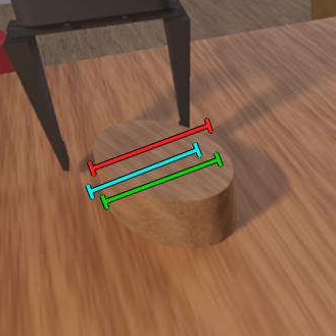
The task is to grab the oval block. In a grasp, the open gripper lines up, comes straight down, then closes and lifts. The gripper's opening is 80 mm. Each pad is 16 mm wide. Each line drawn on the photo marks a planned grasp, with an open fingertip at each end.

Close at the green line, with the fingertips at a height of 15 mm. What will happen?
It's held firmly, and lifts cleanly.
